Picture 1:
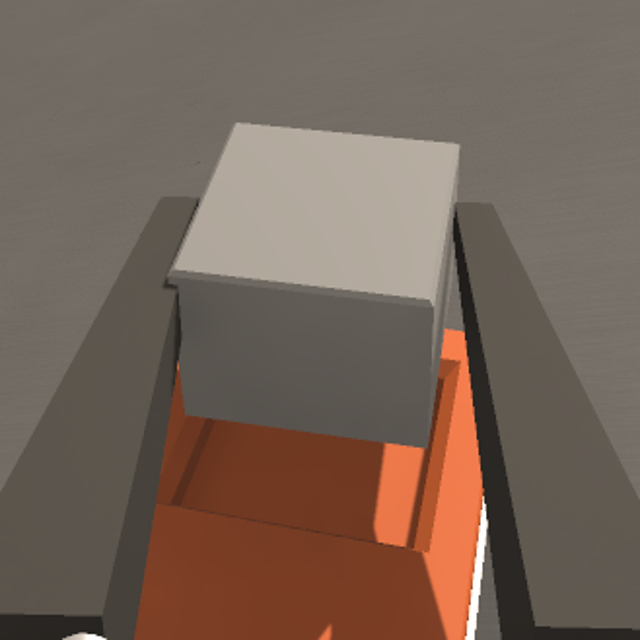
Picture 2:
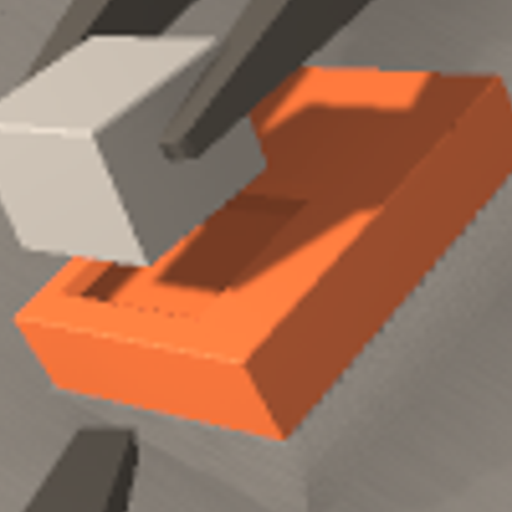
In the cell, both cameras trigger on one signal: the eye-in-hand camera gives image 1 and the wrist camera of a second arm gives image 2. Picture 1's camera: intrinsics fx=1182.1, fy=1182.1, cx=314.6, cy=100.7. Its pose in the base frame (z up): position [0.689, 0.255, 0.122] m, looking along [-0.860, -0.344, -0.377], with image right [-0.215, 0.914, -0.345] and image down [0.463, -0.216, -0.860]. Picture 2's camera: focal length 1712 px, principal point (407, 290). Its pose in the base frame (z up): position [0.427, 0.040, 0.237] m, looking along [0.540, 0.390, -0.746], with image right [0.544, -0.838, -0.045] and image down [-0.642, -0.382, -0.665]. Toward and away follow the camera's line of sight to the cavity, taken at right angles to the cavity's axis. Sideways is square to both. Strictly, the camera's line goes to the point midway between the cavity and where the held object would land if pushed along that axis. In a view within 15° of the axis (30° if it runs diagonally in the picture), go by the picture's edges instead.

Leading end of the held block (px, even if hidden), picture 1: (326, 345)
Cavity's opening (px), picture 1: (316, 426)
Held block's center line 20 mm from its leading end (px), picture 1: (324, 231)
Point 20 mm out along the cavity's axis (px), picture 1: (318, 308)
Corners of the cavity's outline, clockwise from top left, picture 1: (236, 335), (445, 368), (414, 537), (169, 492)
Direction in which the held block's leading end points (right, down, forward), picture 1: [0.02, 0.83, 0.56]
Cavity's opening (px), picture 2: (190, 240)
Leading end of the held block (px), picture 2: (146, 210)
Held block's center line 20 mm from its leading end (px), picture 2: (102, 106)
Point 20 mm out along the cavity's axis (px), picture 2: (139, 146)
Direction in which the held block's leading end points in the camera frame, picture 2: [0.28, 0.82, 0.50]
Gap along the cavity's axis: 10.2 mm
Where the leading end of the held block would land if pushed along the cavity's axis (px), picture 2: (172, 257)
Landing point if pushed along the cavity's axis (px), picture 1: (325, 402)
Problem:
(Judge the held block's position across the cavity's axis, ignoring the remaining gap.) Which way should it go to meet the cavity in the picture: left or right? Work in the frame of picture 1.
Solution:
Left
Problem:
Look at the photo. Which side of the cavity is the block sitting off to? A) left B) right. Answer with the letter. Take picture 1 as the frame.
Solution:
B
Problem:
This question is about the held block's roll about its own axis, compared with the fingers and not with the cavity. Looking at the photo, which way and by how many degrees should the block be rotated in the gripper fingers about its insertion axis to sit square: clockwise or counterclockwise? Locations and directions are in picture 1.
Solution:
counterclockwise, 10°
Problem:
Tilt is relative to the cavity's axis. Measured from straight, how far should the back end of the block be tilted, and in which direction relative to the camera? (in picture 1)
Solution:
6°, away from the camera
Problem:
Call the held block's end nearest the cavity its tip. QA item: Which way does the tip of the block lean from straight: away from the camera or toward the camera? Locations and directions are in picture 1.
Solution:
The tip leans 6° away from the camera.
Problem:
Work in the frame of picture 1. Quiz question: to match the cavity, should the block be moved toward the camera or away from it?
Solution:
Toward it
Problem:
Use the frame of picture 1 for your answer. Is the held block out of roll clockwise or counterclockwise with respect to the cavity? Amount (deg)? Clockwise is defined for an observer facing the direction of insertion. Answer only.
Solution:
Counterclockwise, 1°
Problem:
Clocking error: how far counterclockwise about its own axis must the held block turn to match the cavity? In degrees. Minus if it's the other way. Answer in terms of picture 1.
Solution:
-1
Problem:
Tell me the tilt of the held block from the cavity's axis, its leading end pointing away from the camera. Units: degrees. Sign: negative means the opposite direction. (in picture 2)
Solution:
-3
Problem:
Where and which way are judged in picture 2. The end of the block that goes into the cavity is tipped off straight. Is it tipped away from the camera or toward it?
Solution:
toward
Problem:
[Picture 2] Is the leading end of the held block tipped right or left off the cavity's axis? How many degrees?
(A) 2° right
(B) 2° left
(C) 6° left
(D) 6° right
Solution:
C
